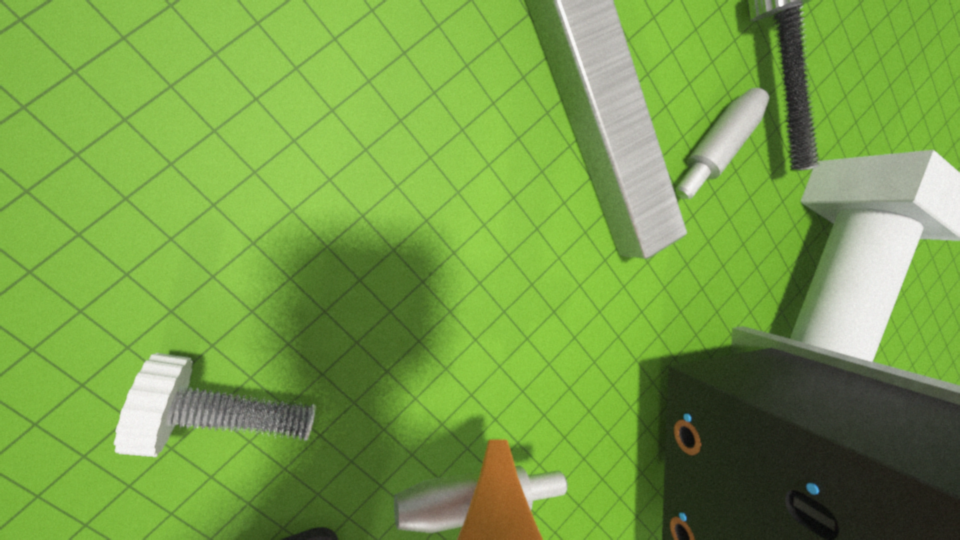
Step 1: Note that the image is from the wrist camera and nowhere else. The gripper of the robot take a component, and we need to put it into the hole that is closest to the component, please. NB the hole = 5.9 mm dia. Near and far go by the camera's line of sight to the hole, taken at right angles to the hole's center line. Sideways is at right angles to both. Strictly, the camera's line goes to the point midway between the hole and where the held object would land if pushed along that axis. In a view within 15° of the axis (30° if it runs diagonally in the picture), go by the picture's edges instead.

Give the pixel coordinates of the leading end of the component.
(563, 481)
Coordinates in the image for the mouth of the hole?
(686, 437)
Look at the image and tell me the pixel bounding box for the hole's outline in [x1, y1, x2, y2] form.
[678, 426, 695, 448]
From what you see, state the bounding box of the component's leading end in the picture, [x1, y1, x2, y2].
[559, 473, 567, 490]
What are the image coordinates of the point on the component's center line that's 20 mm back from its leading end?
(487, 495)
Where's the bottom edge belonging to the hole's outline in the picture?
(691, 448)
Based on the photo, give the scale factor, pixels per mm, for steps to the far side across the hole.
2.4
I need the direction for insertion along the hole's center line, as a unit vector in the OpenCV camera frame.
[0.94, -0.07, 0.33]
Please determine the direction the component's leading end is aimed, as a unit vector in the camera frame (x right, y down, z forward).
[0.94, 0.01, 0.34]
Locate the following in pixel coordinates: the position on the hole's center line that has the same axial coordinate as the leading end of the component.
(562, 468)
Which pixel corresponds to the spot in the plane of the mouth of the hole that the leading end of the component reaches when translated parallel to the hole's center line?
(688, 449)
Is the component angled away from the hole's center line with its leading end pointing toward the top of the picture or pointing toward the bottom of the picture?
down
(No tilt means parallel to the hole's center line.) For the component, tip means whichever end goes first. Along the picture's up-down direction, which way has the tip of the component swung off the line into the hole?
Downward
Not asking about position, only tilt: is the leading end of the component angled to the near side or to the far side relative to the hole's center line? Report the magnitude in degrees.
far side, 3 degrees
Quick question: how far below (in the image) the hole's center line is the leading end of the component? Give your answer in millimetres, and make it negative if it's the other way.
2.9
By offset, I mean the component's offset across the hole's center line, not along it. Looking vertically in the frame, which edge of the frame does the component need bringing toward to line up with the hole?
The top edge
